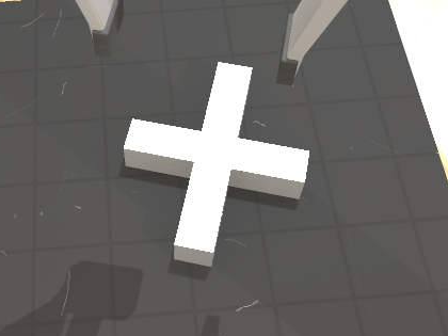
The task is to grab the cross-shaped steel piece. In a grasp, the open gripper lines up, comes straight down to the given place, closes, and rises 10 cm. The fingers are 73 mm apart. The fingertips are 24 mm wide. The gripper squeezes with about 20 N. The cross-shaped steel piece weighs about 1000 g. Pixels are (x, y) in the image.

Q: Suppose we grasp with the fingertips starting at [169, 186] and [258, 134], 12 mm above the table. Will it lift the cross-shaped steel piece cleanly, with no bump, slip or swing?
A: Yes
